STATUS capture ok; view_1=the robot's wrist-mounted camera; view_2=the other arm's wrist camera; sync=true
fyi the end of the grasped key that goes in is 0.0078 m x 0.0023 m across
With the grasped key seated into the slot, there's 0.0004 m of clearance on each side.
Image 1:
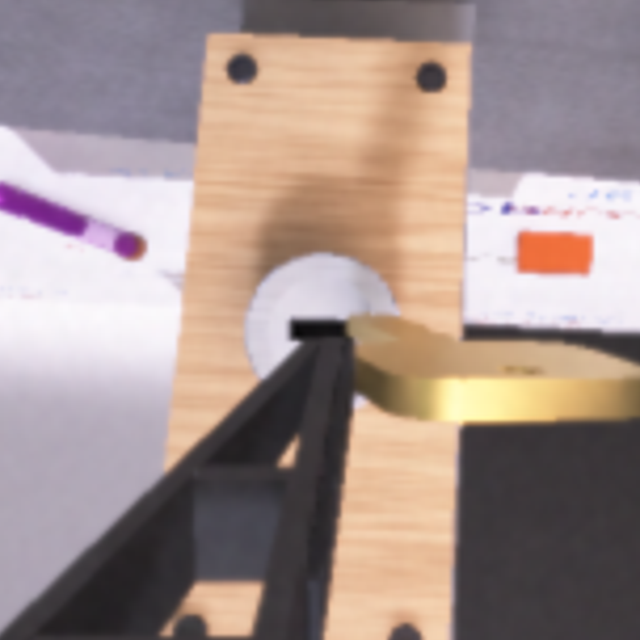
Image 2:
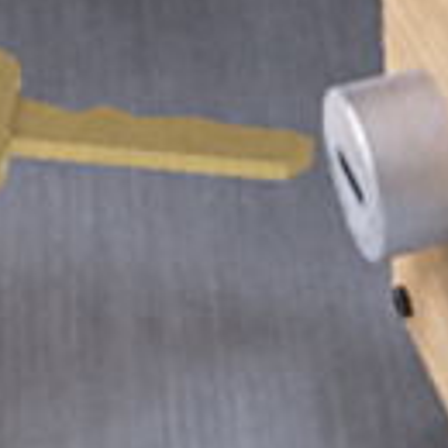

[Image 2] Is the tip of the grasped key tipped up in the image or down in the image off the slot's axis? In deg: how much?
down, 20.4°
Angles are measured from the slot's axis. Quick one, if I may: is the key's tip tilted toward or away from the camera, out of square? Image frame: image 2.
Toward
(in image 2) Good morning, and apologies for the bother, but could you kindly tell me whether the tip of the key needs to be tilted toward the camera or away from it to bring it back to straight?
Away
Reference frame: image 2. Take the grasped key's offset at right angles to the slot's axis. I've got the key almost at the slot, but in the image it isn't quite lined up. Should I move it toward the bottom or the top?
bottom
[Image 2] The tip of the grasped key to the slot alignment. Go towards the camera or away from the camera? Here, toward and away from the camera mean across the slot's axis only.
towards
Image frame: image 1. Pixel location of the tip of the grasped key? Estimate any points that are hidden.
x=372, y=321
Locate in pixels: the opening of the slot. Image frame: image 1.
x=322, y=330
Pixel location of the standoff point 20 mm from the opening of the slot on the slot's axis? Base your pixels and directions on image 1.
x=309, y=310
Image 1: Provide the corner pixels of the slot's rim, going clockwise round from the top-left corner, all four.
x=289, y=316, x=356, y=319, x=355, y=343, x=287, y=340
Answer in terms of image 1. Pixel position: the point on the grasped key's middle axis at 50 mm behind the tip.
x=510, y=385
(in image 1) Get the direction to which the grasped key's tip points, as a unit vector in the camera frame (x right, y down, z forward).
[-0.29, 0.05, 0.96]
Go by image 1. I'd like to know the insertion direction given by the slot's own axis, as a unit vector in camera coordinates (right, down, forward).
[-0.01, 0.28, 0.96]
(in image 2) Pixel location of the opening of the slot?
x=351, y=177
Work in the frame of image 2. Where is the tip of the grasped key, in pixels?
x=312, y=152
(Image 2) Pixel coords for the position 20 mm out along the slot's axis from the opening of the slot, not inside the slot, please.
x=175, y=224
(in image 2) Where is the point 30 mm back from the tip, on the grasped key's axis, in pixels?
x=42, y=127
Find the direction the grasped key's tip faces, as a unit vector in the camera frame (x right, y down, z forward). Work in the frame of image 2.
[0.97, 0.11, 0.22]
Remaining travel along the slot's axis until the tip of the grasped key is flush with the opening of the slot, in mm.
2.5 mm
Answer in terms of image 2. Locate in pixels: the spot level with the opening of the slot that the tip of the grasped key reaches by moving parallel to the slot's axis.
x=333, y=147
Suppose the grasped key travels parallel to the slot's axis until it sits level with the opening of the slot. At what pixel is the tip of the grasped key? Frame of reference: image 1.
x=372, y=324
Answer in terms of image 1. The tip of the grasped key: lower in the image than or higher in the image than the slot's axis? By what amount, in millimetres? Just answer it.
higher, 0.8 mm
